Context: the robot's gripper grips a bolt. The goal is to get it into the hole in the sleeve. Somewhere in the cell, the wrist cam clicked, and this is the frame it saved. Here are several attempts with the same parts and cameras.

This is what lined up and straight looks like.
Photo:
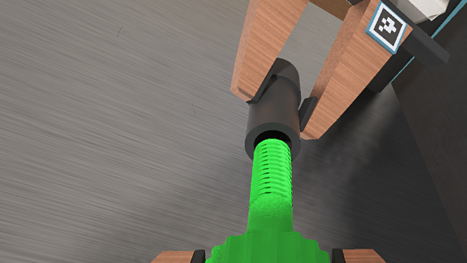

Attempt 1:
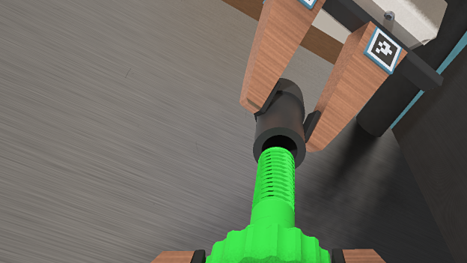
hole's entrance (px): (279, 150)
